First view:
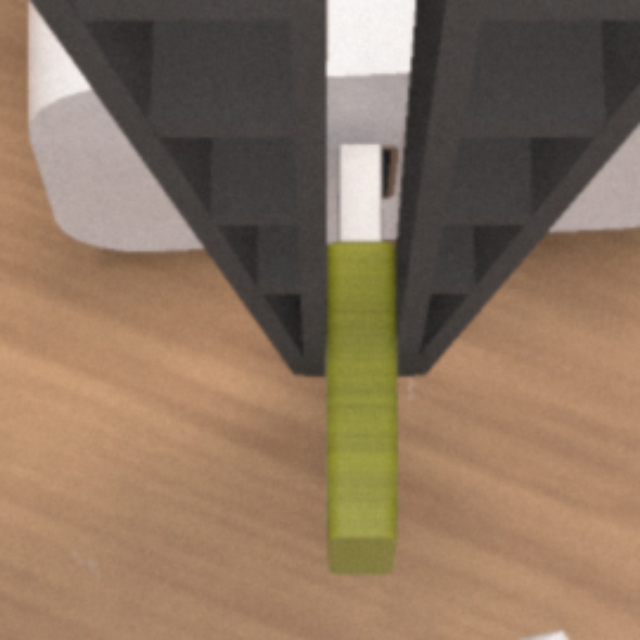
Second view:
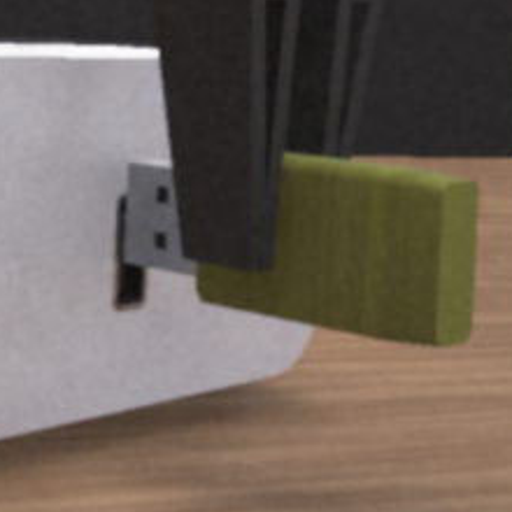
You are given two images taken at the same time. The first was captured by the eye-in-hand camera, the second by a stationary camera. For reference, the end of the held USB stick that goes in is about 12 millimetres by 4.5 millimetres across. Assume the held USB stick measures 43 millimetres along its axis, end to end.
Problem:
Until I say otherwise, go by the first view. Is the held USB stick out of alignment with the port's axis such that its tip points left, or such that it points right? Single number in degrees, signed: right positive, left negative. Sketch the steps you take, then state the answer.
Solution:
Tip at (359, 166)
30 mm back along its center line: (360, 434)
If it were straight, that would be at (377, 433)
The difference has a component of 16.5 px left
At about 9.77 px/mm, that's 16.5 / 9.77 = 1.7 mm
Its back end leans asin(1.7 / 30) = 3° that way, so its tip points right
Answer: 3
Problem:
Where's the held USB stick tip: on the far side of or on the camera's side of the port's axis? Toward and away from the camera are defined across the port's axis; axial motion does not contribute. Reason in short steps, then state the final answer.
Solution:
The first view: tip at (359, 166), port at (367, 173)
The second view: tip at (137, 210), port at (131, 252)
Let g be the gap along the axis, d the offset away from the first view's camera, and s the offset to the right in the first view
s ≈ -0.8 mm
In the first view it looks -0.8 mm out along the axis: 0.91 g + 0.42 d = -0.8
In the second view it looks -4.9 mm across the axis (down is positive): 0.97 d - 0.24 s = -4.9
Solving: g = 1.5 mm, d = -5.2 mm
Answer: Camera's side
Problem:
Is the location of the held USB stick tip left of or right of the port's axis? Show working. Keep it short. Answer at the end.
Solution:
Tip at (359, 166), port at (367, 173)
Gap along the axis ≈ 1.5 mm
Pushed straight in, it lands at (358, 153)
Its miss has a component of 7.8 px left
Scale that way ≈ 9.19 px/mm
Offset = 7.8 / 9.19 = 0.8 mm
Answer: Left
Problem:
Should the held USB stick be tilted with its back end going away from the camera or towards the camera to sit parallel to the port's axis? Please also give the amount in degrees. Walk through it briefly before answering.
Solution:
If it were straight, the held USB stick would be seen about 65° from end-on
It's seen about 65° from end-on
Its back end leans 65 - 65 = 0°
Answer: 0 degrees
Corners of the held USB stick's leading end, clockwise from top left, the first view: (338, 142), (381, 142), (378, 190), (337, 190)
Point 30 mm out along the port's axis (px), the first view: (385, 433)
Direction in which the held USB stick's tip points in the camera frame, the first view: [0.00, -0.95, 0.31]
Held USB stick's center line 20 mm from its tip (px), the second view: (273, 233)
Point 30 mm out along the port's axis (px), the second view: (350, 290)
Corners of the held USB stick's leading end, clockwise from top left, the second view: (127, 160), (152, 159), (148, 259), (122, 262)
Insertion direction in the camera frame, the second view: [-0.73, -0.05, 0.68]
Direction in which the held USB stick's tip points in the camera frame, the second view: [-0.69, -0.05, 0.72]
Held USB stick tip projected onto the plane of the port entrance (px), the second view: (127, 209)
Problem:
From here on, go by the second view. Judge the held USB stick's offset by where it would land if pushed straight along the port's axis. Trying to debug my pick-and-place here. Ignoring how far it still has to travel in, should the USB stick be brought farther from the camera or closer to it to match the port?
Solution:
Farther
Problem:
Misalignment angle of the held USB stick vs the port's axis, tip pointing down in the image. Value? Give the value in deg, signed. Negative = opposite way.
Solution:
-1
